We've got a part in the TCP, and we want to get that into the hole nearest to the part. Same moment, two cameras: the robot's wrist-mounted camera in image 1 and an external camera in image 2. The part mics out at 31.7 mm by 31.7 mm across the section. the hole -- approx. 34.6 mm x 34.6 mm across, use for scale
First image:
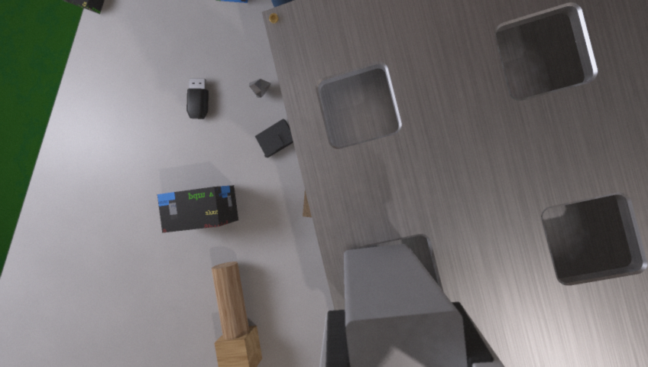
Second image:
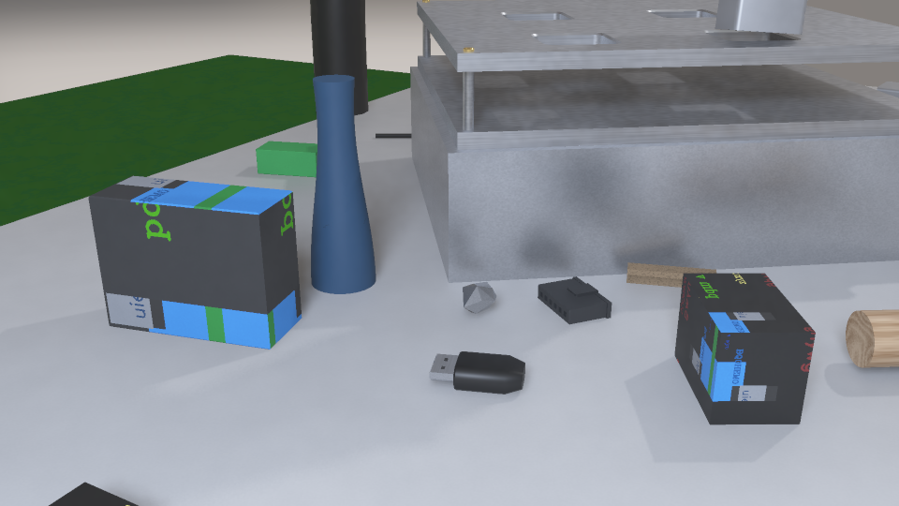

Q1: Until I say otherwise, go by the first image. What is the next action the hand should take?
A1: Swing the part's rear end 7° left and 3° towards the camera, pivoting on its tip. Turn it 7° counterclockwise, as seen from its rear end. Shift the part 9.8 mm right. Then push it straight in.
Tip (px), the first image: (379, 278)
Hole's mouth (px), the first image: (399, 276)
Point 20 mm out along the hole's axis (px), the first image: (402, 290)
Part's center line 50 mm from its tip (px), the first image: (396, 332)
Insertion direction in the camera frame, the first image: [0.17, -0.03, 0.98]
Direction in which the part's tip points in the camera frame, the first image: [0.05, -0.08, 1.00]
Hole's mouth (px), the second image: (750, 35)
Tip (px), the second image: (757, 31)
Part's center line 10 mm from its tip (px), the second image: (760, 9)
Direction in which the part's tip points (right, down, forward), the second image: [-0.06, 0.96, 0.26]
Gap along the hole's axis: 3.0 mm
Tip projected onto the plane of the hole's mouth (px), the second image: (756, 38)
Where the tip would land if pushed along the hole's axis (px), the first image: (379, 276)
